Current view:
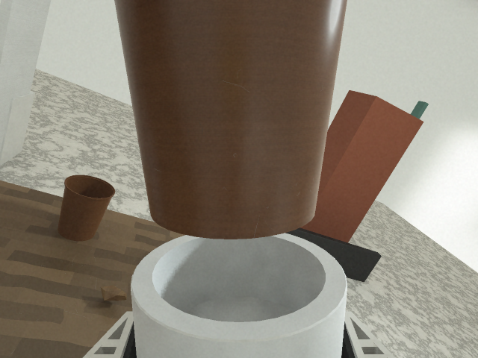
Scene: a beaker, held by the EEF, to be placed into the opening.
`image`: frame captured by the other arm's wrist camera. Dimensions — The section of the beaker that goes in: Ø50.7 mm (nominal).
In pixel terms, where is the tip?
x=233, y=206
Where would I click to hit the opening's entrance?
x=239, y=265
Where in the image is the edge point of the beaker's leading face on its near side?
x=232, y=239
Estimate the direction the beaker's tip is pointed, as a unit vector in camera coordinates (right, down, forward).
[0.00, 0.97, 0.22]
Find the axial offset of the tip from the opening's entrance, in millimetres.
22.1
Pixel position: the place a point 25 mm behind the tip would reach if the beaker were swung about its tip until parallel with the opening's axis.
x=232, y=126
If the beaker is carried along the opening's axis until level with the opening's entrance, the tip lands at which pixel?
x=233, y=269
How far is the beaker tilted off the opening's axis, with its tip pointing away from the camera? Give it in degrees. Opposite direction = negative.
0
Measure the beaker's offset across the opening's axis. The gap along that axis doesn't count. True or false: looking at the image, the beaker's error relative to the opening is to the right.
False
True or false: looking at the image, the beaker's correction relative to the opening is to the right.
True
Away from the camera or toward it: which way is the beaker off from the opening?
toward
